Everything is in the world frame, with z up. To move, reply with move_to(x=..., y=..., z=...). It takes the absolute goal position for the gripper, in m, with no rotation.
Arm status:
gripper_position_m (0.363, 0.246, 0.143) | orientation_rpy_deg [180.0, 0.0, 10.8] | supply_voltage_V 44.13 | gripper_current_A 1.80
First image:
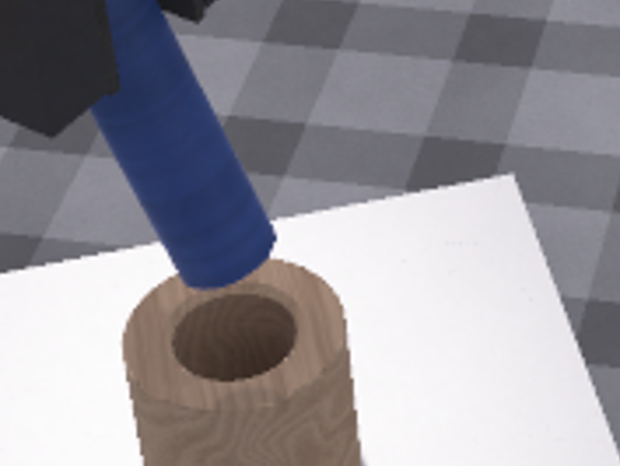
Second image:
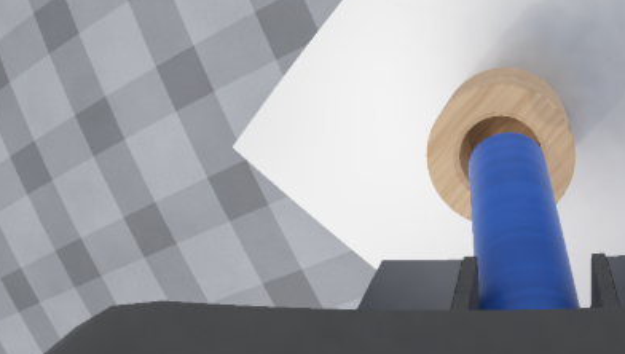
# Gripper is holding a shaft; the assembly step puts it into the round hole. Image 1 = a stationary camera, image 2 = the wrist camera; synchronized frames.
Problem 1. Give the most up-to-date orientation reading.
[180.0, 0.0, 10.8]
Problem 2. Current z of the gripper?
0.143
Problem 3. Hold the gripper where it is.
move_to(x=0.363, y=0.246, z=0.143)
